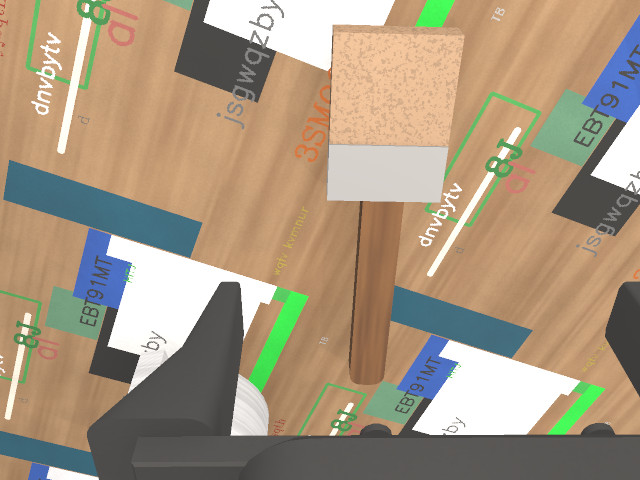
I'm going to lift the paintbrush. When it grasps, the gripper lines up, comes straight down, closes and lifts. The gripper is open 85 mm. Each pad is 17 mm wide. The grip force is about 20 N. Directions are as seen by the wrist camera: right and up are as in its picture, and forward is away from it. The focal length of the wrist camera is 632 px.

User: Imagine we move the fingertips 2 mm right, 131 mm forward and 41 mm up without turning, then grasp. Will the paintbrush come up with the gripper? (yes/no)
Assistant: yes

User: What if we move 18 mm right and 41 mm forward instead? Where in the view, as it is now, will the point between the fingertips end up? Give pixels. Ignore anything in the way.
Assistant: (465, 294)

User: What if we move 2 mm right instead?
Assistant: (435, 309)

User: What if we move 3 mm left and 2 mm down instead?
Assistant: (416, 318)

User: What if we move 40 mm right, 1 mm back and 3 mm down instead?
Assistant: (607, 321)

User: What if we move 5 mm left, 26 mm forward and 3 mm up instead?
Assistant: (391, 289)

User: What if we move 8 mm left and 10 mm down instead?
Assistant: (394, 350)

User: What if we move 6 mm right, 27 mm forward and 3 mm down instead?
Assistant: (432, 309)

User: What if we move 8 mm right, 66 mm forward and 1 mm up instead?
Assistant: (416, 284)
